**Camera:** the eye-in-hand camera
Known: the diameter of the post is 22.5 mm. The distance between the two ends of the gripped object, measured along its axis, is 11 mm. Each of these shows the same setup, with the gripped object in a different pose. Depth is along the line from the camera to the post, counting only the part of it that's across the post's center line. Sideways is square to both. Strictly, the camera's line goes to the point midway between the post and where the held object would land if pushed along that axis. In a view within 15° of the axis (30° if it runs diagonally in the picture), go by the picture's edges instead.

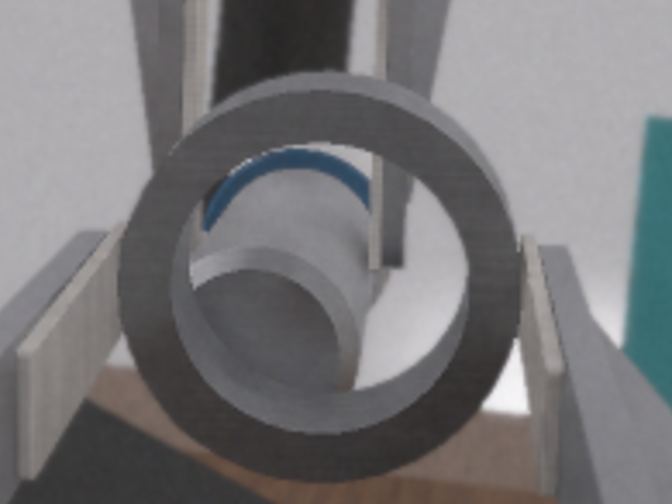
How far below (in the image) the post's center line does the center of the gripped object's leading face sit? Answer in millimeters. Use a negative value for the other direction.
-10.7
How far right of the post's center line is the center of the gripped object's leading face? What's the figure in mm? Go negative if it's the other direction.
8.1

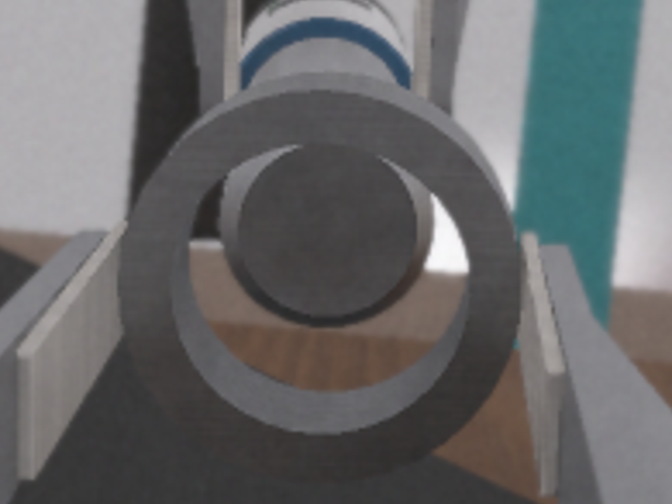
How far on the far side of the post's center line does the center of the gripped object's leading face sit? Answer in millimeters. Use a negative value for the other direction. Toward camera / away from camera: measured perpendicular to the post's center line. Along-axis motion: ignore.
2.5
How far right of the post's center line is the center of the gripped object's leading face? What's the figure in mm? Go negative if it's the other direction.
-0.1

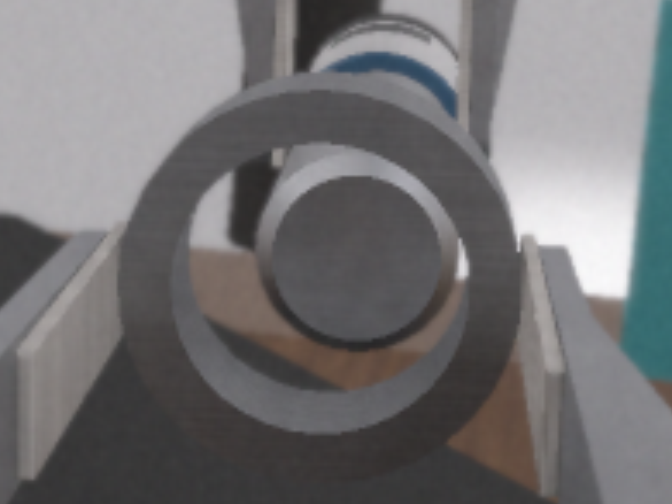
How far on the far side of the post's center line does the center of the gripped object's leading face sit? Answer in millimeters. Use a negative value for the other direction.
-2.4
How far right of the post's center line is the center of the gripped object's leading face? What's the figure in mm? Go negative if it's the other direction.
-2.9

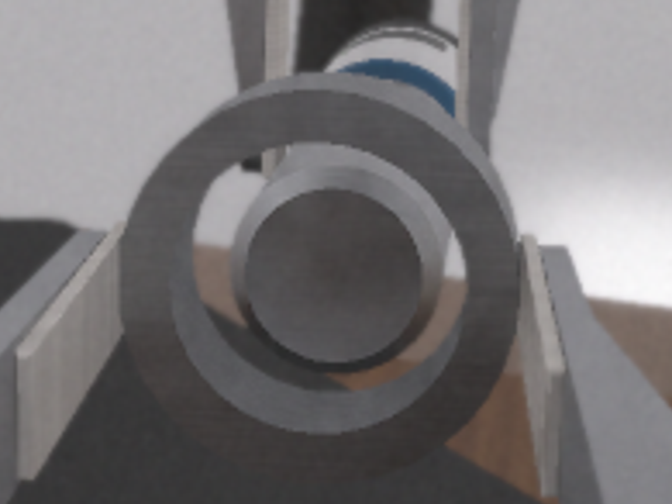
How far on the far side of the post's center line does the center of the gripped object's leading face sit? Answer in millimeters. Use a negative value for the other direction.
-2.2
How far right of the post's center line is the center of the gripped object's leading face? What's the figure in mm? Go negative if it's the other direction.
-0.9

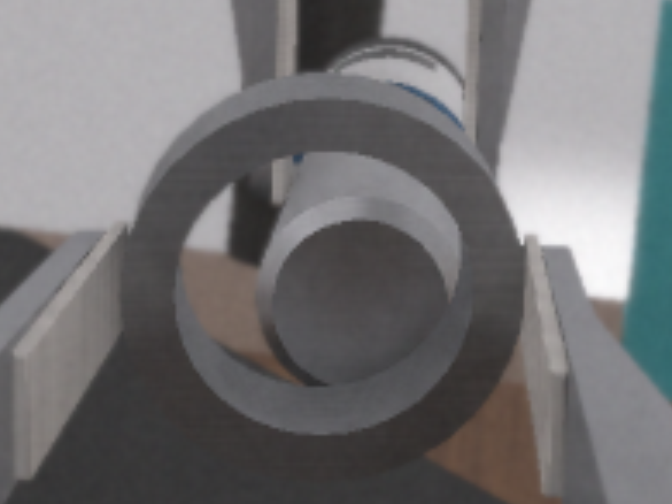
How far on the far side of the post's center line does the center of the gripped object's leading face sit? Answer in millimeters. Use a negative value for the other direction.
-5.5
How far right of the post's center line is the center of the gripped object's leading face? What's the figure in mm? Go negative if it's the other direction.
-4.9

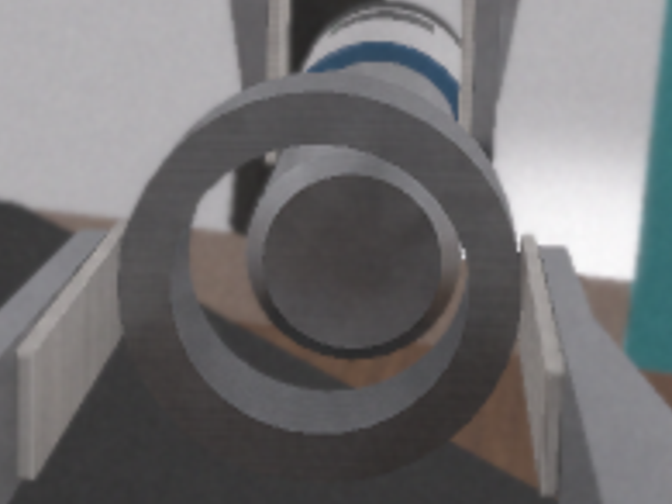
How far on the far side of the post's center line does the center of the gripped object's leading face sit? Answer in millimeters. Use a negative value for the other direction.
-0.3
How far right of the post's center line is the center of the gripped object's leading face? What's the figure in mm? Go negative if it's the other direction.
-2.5

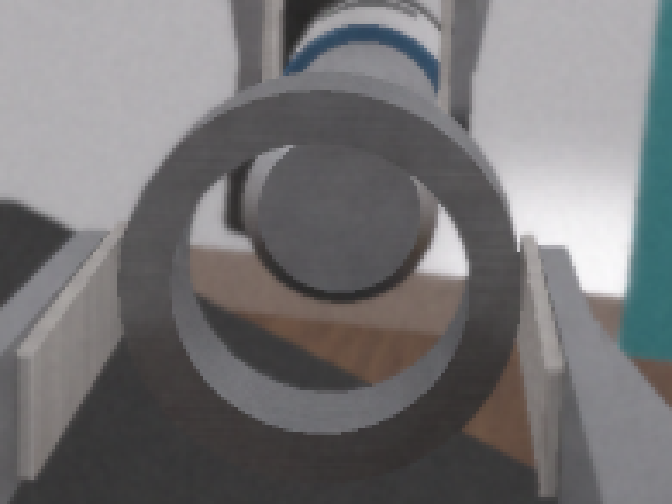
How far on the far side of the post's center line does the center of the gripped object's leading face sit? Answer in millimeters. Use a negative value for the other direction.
0.0
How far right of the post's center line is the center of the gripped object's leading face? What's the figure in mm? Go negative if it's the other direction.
0.0

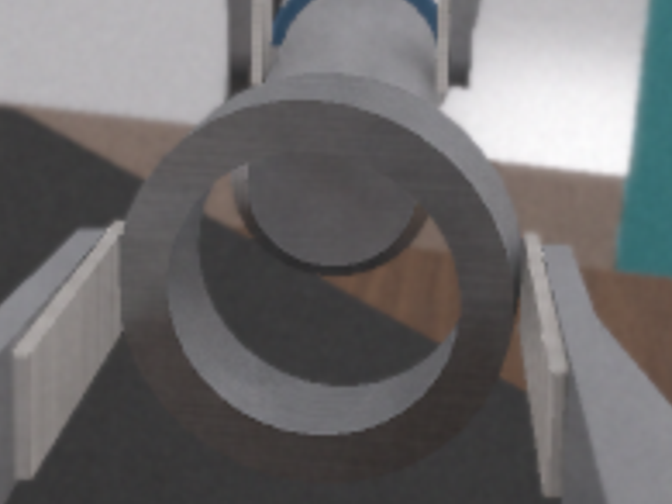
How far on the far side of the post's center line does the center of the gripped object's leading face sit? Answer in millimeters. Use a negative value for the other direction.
3.7
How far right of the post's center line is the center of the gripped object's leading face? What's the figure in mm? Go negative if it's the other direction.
1.7
